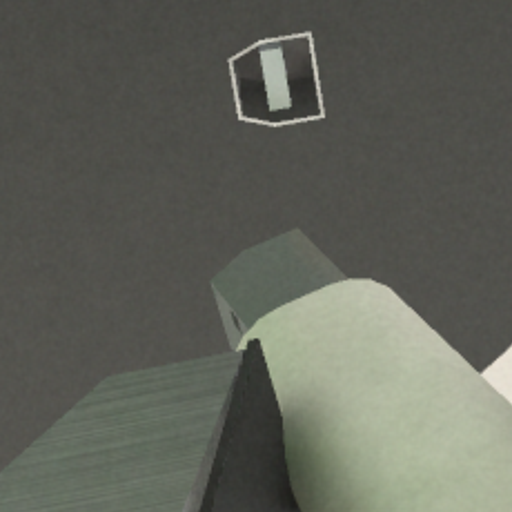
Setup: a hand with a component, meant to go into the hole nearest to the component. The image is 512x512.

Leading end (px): (264, 293)
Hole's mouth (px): (275, 82)
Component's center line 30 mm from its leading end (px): (428, 485)
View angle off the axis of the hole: 19 degrees
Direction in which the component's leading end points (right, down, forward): [-0.42, -0.16, 0.89]
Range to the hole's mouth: 16.1 cm
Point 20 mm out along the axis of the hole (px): (284, 156)

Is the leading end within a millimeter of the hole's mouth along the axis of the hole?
No
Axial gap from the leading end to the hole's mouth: 43 mm
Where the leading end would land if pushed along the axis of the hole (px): (250, 97)

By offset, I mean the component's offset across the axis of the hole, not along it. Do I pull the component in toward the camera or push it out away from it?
Pull it in toward the camera, 1 mm.

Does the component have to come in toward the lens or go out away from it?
in

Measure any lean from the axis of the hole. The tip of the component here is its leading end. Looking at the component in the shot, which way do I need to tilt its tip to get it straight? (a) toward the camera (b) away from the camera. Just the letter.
a

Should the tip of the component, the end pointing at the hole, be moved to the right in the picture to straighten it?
Yes

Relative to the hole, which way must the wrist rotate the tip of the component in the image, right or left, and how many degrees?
Right, 17 degrees

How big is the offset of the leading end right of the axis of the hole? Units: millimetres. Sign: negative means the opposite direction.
-3

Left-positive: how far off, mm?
3 mm

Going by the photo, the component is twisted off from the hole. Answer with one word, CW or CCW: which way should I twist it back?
CW

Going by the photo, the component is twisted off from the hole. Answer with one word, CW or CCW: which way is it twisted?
CCW
